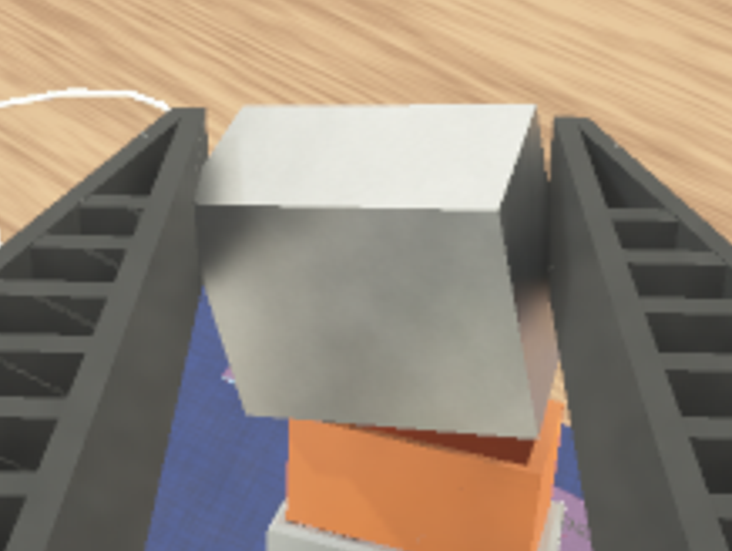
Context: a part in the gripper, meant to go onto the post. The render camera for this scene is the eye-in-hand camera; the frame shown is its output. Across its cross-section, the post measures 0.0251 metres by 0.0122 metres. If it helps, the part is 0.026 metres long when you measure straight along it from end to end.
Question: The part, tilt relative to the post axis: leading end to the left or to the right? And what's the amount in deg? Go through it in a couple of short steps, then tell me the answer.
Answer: Leading end at (409, 370)
20 mm back along its center line: (370, 205)
If it were straight, that would be at (423, 187)
The difference has a component of 50.5 px to the left
At about 11.0 px/mm, that's 50.5 / 11.0 = 4.6 mm
Its back end leans asin(4.6 / 20) = 13° that way, so its leading end points to the right
=> 13° right

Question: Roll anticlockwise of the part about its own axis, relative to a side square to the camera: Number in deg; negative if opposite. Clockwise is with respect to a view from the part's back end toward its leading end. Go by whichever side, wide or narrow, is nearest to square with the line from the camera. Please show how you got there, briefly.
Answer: Across its leading end, its midline runs from (274, 361) to (554, 380)
Square to the camera, that would run from (265, 403) to (552, 337)
So it's rolled about 24° clockwise
=> -24

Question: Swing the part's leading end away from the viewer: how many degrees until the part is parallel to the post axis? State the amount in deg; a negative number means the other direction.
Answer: -9

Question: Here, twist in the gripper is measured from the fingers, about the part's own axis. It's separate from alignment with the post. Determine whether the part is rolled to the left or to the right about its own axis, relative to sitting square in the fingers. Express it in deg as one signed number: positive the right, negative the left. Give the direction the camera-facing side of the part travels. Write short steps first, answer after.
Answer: Across its leading end, its midline runs from (274, 361) to (554, 380)
Square in the fingers, that would run from (266, 389) to (556, 351)
So it's rolled about 16° to the left
=> -16

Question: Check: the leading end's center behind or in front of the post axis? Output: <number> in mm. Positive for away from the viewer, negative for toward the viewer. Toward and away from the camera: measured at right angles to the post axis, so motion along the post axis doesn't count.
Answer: -0.8

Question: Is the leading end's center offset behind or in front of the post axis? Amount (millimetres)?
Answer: 0.8 mm in front
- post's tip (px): (428, 408)
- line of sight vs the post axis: 54°
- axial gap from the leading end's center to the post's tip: 4.9 mm
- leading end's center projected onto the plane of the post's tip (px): (406, 411)
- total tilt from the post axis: 16°
